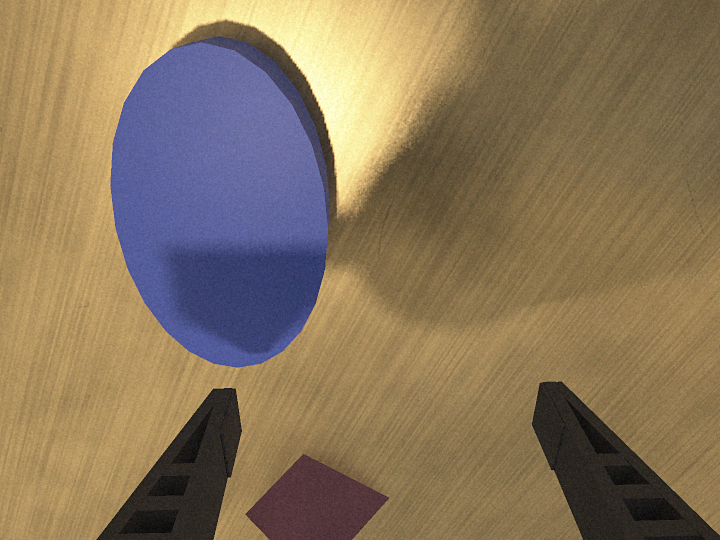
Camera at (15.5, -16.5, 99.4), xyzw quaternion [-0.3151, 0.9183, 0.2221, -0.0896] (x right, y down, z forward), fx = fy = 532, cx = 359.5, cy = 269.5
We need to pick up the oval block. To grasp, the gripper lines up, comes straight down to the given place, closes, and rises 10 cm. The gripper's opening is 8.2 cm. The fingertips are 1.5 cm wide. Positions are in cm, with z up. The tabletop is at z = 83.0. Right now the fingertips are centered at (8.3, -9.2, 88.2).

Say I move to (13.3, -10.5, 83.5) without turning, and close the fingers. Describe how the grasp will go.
A finger hits the oval block on the way in.

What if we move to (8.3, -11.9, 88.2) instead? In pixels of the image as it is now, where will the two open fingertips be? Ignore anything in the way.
(296, 344) and (613, 338)

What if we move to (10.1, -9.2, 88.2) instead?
(182, 379) and (490, 373)

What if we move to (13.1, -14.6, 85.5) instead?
(212, 124) and (531, 120)

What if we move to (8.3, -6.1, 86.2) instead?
(198, 425) and (447, 420)
